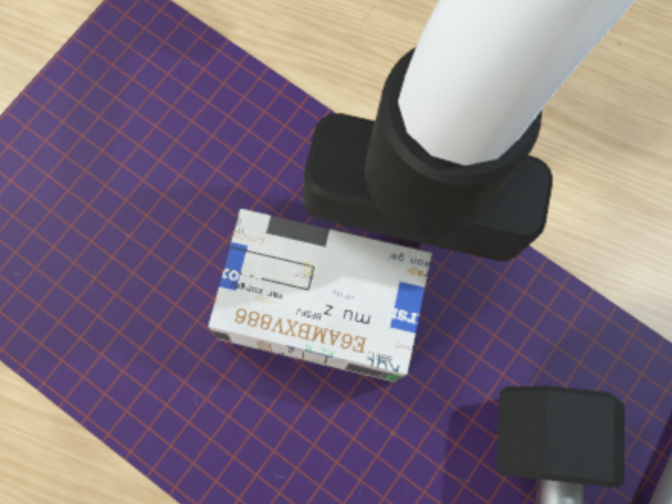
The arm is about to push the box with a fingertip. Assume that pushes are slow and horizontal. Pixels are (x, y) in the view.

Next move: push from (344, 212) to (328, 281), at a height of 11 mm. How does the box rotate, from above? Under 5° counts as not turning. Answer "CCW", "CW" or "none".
none
